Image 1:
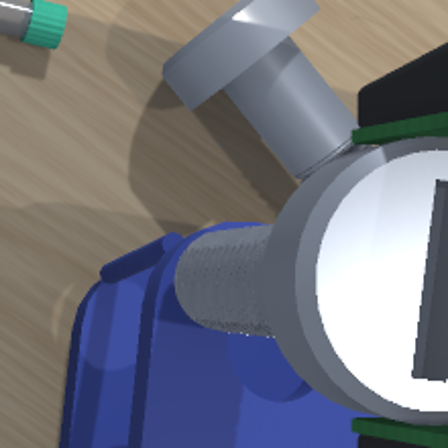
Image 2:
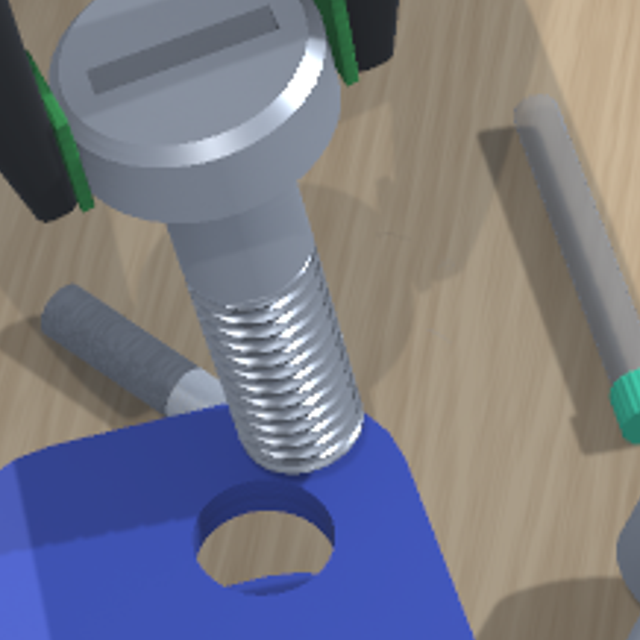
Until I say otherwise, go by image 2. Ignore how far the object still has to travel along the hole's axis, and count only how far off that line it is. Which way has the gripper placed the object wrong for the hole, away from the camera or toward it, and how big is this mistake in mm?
Away from the camera, 17.3 mm.
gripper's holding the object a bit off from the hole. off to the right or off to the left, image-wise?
to the right
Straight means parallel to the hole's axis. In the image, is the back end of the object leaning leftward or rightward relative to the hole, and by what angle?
Leftward, 9°
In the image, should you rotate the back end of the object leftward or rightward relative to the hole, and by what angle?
Rightward, 9°
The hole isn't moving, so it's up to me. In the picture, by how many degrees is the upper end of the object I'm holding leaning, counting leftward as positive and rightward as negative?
9°
